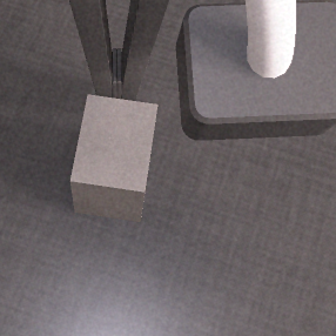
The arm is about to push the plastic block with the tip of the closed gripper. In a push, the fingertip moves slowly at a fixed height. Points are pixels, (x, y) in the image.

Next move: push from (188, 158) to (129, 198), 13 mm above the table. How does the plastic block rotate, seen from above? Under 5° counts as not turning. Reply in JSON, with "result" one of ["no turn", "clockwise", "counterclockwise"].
{"result": "clockwise"}
